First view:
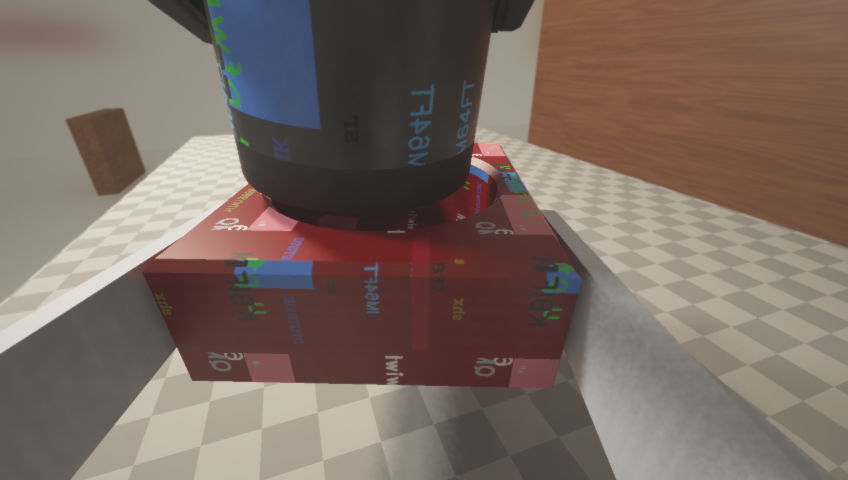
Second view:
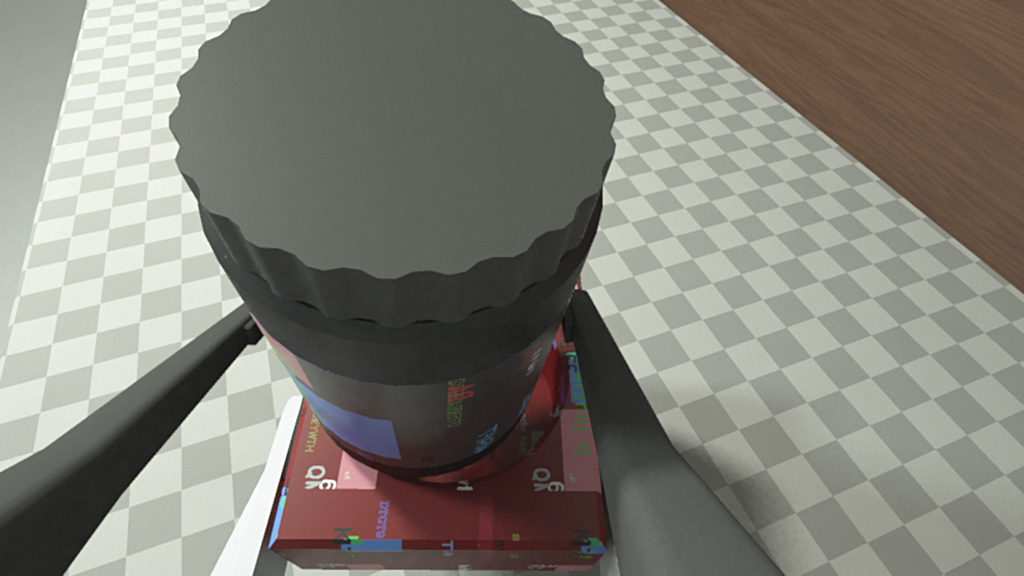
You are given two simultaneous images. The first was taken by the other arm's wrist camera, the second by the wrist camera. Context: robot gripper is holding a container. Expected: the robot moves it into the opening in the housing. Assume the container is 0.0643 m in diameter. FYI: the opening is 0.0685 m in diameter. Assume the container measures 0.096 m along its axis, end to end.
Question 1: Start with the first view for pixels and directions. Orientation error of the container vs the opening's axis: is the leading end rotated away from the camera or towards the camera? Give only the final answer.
away

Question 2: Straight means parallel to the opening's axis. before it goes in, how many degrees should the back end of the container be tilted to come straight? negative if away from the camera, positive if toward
-5°

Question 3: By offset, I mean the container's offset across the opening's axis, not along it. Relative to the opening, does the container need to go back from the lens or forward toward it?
Back from the lens, 1.2 mm.

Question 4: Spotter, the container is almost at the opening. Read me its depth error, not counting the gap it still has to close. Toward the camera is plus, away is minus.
+1.2 mm

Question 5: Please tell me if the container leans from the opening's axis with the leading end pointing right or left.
left

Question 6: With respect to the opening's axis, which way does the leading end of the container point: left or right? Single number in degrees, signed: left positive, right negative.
3
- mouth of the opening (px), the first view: (386, 176)
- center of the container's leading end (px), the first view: (361, 165)
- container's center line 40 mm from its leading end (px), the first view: (357, 6)
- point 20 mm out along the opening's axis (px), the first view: (383, 108)
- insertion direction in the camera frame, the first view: [-0.01, 0.87, 0.50]
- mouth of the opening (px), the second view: (450, 365)
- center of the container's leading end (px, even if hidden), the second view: (424, 365)
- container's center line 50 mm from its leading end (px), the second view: (418, 273)
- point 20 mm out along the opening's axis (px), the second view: (446, 330)
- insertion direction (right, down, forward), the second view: [-0.04, 0.59, 0.81]
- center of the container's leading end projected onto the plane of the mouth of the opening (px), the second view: (426, 372)
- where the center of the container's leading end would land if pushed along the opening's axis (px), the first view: (362, 178)

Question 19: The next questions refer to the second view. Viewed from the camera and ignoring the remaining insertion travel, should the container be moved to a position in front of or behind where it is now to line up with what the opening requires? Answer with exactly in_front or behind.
behind

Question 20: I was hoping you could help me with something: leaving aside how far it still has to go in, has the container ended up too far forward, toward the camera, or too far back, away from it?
forward

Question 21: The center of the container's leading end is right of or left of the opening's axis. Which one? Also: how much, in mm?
left, 7.5 mm
